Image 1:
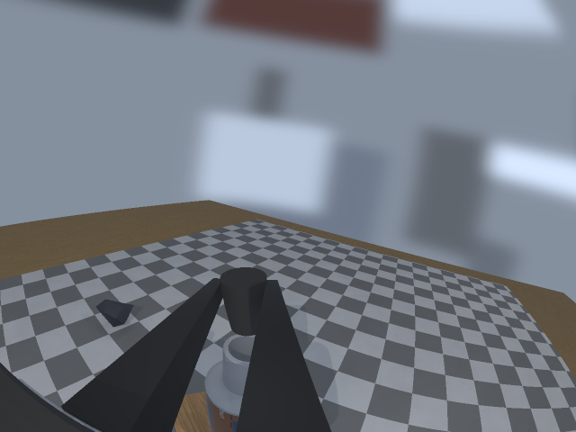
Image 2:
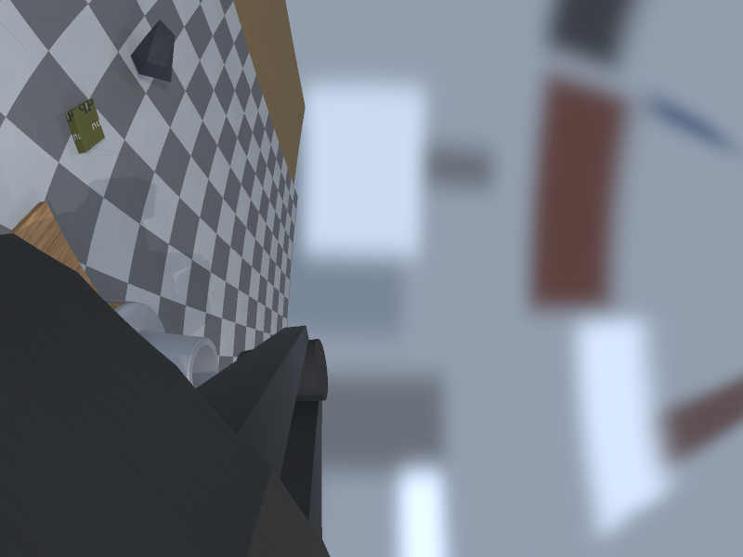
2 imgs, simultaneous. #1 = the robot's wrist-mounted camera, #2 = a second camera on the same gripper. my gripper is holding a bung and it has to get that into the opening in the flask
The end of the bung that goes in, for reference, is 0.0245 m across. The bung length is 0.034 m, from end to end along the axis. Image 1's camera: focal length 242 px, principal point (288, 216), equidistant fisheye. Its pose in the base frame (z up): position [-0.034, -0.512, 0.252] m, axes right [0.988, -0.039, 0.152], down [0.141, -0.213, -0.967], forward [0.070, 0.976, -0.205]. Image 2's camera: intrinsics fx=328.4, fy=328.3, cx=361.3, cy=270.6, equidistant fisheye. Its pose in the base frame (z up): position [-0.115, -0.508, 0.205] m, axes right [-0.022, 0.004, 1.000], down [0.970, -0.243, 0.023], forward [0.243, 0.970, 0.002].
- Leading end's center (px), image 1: (247, 325)
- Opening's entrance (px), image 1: (247, 348)
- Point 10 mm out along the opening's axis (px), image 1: (248, 337)
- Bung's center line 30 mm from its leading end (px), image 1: (243, 283)
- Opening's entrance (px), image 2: (205, 371)
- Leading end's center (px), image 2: (245, 374)
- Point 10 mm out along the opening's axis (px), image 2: (224, 374)
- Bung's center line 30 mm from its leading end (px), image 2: (312, 370)
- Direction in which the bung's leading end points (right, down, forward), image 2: [-0.99, 0.13, 0.03]
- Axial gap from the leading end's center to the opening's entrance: 20 mm
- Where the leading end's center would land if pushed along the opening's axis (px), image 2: (204, 370)
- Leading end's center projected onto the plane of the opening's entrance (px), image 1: (245, 348)

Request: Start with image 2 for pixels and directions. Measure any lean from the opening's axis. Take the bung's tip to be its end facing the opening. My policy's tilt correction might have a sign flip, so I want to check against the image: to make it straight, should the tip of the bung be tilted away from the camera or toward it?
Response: The tip should be tilted toward the camera.

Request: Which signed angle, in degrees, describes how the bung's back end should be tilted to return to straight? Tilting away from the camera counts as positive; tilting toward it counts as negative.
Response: +4.4°

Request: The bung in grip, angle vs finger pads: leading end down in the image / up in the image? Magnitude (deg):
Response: 0.0°

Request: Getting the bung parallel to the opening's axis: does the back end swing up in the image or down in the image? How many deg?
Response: Down, 7.6°

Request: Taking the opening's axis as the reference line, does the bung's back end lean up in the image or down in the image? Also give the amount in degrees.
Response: Up, 7.6°

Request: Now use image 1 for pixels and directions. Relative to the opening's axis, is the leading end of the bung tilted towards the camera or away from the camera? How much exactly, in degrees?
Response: Towards, 0.9°
